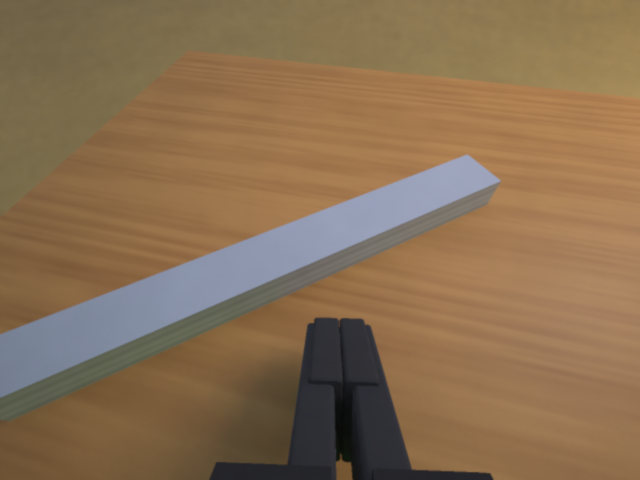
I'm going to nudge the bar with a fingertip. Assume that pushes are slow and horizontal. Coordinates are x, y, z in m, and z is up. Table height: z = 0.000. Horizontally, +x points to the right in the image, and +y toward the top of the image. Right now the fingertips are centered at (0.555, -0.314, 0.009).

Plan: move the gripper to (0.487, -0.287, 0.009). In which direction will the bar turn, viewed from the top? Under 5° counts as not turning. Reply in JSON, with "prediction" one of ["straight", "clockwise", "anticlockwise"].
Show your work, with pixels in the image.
The push goes from (338, 348) to (166, 282).
In the image, it goes mostly left.
The center of mass is at (288, 258).
The push's line passes below the center of mass.
Pushing left, below the center of mass, turns it clockwise.
Answer: {"prediction": "clockwise"}

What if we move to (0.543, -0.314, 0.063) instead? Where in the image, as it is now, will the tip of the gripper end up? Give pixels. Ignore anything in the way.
(291, 265)
